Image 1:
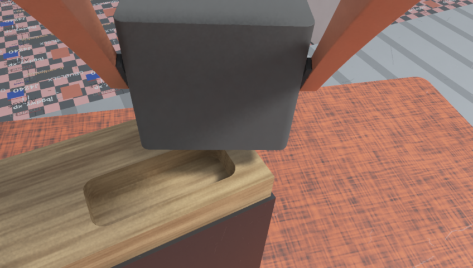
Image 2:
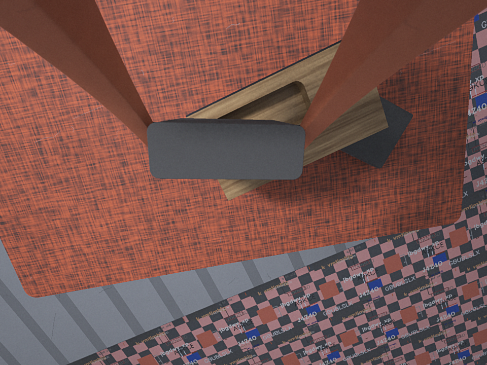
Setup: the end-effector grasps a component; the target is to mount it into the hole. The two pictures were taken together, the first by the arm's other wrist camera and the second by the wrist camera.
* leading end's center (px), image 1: (215, 131)
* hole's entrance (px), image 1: (162, 177)
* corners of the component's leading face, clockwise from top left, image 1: (147, 113), (281, 114), (288, 150), (140, 149)
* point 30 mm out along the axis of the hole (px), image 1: (153, 124)
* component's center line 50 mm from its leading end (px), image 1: (215, 9)
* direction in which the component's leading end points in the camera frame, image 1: [-0.05, 0.69, 0.72]
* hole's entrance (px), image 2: (263, 118)
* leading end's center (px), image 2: (227, 137)
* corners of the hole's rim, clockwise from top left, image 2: (210, 121), (301, 77), (315, 115), (227, 157)
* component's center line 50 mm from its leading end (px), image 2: (227, 151)
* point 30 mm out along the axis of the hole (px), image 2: (271, 120)
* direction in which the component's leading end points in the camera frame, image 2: [-0.06, -0.26, 0.96]
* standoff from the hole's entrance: 17 mm
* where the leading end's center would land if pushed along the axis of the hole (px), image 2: (227, 135)
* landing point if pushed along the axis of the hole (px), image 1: (215, 158)
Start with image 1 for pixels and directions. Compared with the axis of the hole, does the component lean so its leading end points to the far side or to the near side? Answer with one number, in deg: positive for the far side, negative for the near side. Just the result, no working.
0
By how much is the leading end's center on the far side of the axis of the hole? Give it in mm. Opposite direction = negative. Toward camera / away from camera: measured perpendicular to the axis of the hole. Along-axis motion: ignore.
7
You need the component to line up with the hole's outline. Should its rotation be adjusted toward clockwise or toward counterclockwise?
It should be adjusted toward counterclockwise.
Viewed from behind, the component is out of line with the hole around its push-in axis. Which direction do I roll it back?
Counterclockwise
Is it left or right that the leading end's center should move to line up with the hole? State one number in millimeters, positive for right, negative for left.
-22
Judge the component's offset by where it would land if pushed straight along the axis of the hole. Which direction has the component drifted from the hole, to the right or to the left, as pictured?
It has drifted to the right.
